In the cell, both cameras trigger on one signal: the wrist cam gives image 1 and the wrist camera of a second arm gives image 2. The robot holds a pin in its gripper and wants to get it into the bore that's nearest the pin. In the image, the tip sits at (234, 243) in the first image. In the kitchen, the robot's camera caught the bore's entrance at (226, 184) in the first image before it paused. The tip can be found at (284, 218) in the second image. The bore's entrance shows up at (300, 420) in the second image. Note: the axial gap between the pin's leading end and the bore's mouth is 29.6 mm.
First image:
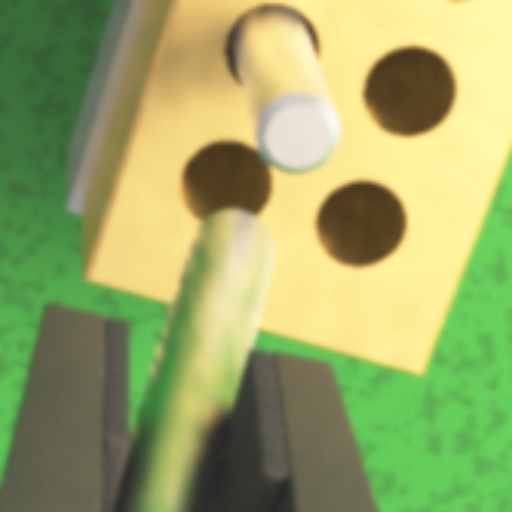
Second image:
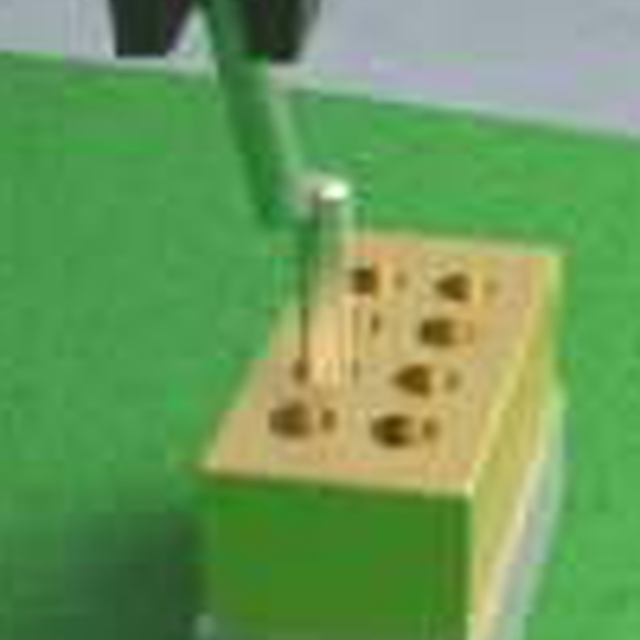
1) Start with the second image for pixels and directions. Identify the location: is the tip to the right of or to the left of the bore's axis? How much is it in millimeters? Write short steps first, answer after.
Tip at (284, 218), bore at (300, 420)
Gap along the axis ≈ 29.6 mm
Pushed straight in, it lands at (291, 407)
Its miss has a component of 8.0 px to the left
Scale that way ≈ 7.11 px/mm
Offset = 8.0 / 7.11 = 1.1 mm
Final answer: left, 1.1 mm

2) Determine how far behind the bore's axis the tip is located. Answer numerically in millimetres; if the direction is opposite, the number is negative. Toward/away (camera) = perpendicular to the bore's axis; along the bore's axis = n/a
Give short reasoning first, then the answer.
The second image: tip at (284, 218), bore at (300, 420)
The first image: tip at (234, 243), bore at (226, 184)
Let g be the gap along the axis, d the offset away from the second image's camera, and s the offset to the right in the second image
s ≈ -1.1 mm
In the second image it looks 27.4 mm out along the axis: 0.86 g + 0.51 d = 27.4
In the first image it looks 5.3 mm out along the axis: 0.31 g - 0.93 d + 0.21 s = 5.3
Solving: g = 29.5 mm, d = 3.9 mm
Final answer: 3.9

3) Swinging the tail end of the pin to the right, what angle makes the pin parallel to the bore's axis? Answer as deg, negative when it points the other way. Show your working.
Tip at (284, 218)
30 mm back along its center line: (236, 30)
If it were straight, that would be at (278, 10)
The difference has a component of 42.5 px to the left
At about 7.84 px/mm, that's 42.5 / 7.84 = 5.4 mm
Its tail end leans asin(5.4 / 30) = 10° that way, so its tip points to the right
Final answer: 10

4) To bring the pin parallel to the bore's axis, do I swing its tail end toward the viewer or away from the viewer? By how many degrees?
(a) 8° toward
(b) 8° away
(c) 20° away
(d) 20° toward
b
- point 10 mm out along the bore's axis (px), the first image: (232, 215)
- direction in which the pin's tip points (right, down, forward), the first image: [0.17, -0.52, 0.84]
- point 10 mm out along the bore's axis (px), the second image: (298, 358)
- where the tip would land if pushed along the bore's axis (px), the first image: (217, 148)
